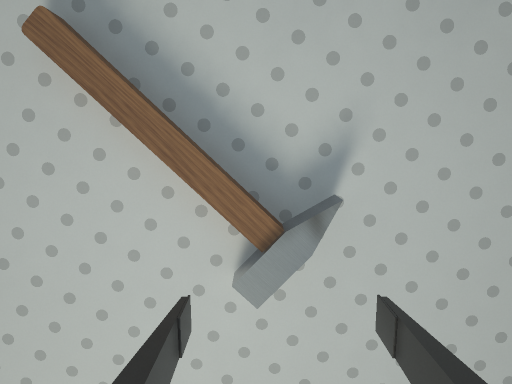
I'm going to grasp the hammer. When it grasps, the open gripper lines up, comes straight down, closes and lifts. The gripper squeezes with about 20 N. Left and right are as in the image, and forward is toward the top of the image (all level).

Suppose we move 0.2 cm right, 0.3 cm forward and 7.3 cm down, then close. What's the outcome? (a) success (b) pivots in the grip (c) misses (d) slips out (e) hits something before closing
a

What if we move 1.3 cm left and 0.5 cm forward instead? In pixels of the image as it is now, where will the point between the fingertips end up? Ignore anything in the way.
[251, 301]

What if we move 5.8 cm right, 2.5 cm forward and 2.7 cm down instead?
[399, 236]

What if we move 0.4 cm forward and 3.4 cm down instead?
[278, 270]
